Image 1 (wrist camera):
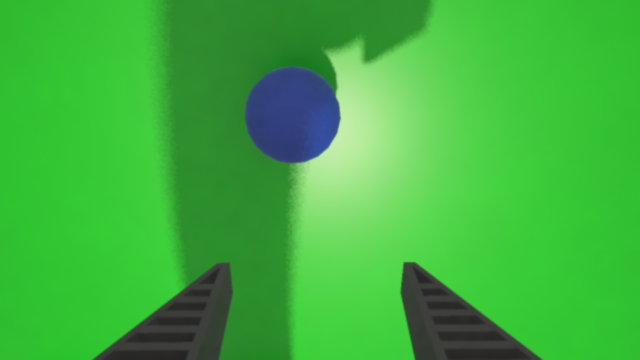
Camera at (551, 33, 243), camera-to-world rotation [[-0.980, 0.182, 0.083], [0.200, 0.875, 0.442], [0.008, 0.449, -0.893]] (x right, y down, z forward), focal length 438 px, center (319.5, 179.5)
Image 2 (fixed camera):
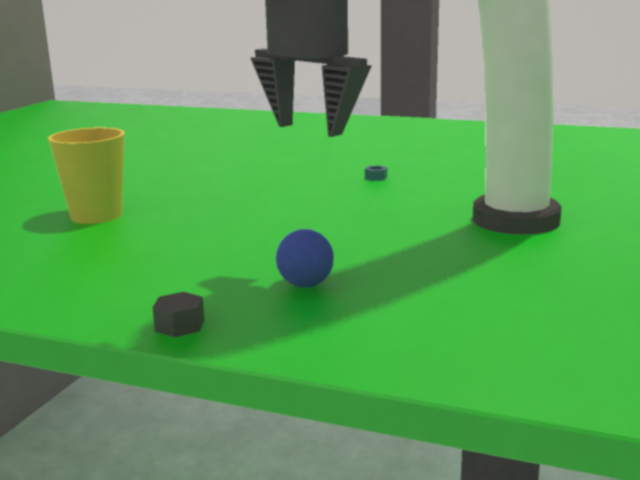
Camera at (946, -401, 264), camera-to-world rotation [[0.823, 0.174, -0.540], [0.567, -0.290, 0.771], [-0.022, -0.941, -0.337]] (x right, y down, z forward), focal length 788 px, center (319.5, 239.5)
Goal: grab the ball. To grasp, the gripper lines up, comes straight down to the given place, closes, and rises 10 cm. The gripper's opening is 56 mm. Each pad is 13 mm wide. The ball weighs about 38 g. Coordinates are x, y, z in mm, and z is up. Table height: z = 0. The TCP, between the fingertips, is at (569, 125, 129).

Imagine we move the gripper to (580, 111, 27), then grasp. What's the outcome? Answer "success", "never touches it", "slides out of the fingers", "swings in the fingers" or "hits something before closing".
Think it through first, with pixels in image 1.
Open fingertips: (238, 133) and (345, 133)
Their height above the table: 27 mm
Way in: clear.
The fingers overlap it by 22 mm from their tips.
Width at the pads: 48 mm
Once gripped, the pads press on it about 15° from head-on.
Weight: about 38 g
Center of mass: (292, 115), 9 mm horizontally from the middle of where it's gripped
The pads can hold that.
Answer: success

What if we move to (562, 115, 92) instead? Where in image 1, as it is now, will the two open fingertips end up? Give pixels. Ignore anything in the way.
(257, 194) and (400, 193)

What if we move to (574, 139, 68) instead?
(252, 218) and (372, 218)

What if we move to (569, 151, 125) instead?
(254, 327) and (408, 327)

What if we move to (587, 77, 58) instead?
(189, 90) and (320, 90)
